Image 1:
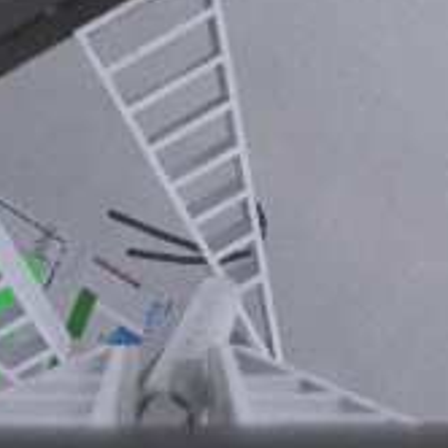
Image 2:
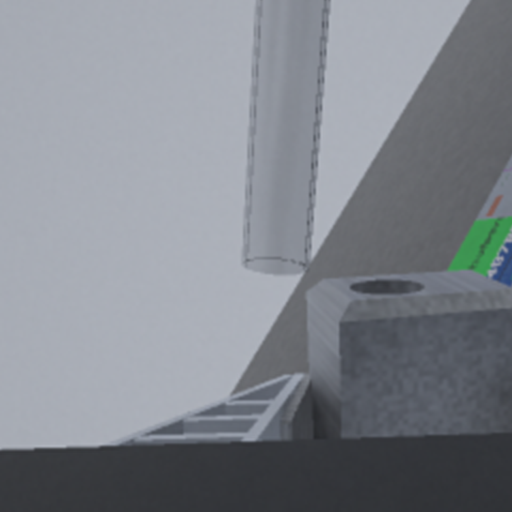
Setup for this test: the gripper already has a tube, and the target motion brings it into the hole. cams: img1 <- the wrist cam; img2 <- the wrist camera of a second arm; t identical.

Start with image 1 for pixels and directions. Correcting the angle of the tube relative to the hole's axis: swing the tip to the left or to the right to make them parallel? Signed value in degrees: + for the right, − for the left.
-8

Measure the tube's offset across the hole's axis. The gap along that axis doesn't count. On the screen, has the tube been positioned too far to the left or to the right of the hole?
It has been positioned too far to the right.

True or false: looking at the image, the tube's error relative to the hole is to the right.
True

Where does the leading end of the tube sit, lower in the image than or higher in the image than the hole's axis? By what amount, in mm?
higher, 20.5 mm

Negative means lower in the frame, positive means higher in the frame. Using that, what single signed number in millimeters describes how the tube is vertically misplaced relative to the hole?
+20.5 mm
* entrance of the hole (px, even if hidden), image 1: (195, 384)
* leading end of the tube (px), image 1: (219, 295)
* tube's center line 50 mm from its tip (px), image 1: (191, 358)
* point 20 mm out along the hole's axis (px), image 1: (197, 414)
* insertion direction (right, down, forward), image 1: [-0.06, -0.18, 0.98]
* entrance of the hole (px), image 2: (387, 286)
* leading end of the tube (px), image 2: (275, 266)
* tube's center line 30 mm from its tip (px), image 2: (291, 30)
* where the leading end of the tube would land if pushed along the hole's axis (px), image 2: (277, 309)
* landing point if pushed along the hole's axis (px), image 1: (218, 290)

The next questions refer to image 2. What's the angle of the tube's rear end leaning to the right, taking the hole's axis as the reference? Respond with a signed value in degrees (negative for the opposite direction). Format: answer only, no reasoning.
6

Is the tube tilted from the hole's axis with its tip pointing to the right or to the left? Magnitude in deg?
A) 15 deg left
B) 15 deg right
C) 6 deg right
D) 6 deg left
D

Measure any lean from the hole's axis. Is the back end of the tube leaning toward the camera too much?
Yes
